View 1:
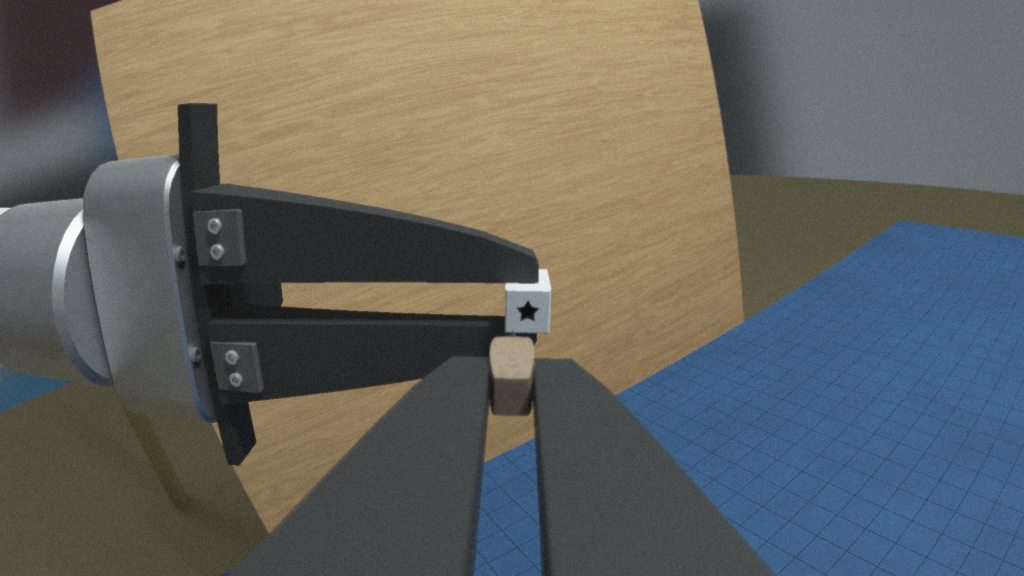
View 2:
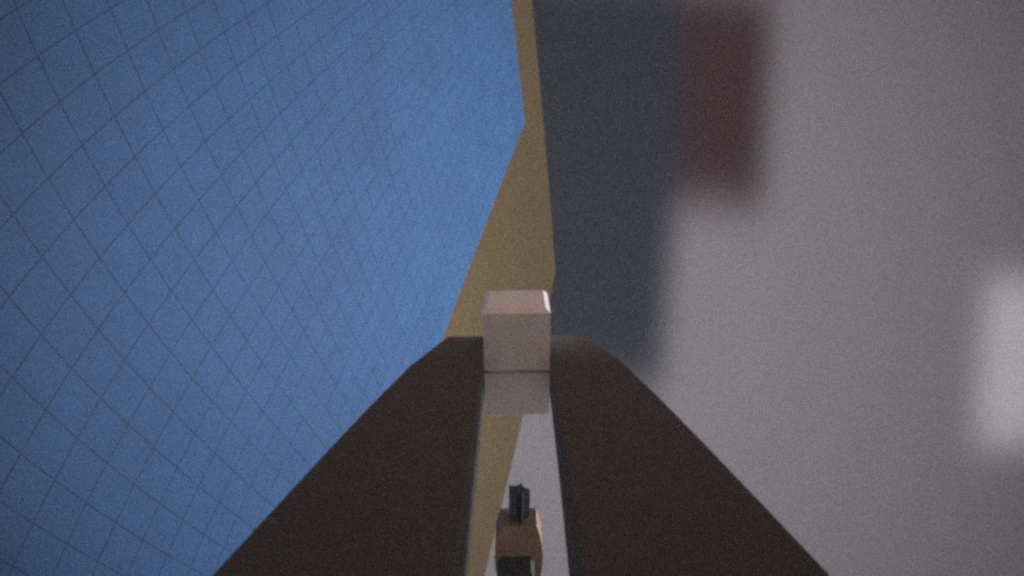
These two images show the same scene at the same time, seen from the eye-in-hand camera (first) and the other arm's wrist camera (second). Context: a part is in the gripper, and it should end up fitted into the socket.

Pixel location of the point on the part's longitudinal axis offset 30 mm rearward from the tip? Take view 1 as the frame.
(511, 395)
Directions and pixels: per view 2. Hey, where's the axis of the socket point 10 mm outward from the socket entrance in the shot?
(517, 438)
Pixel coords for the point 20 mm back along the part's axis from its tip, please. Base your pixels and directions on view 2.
(518, 548)
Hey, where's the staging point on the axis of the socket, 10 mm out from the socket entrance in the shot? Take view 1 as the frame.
(528, 323)
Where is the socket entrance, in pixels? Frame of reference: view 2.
(517, 400)
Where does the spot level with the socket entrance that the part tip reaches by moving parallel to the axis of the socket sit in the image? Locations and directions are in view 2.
(517, 410)
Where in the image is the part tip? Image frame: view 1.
(512, 339)
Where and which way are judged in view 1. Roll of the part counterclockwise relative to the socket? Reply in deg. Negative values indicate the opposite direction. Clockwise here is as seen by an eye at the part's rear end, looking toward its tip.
0
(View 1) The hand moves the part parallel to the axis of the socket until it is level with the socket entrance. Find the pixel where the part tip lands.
(512, 311)
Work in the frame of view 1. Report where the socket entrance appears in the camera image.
(527, 311)
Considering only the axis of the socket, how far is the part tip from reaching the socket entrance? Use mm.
21.8 mm
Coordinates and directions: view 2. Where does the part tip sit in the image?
(518, 489)
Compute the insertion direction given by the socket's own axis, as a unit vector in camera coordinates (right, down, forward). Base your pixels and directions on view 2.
[-0.01, -0.96, -0.30]
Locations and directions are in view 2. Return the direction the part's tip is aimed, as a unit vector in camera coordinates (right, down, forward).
[-0.01, -0.96, -0.30]
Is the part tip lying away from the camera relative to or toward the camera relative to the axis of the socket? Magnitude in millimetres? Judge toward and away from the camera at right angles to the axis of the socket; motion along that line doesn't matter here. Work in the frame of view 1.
Toward, 0.2 mm
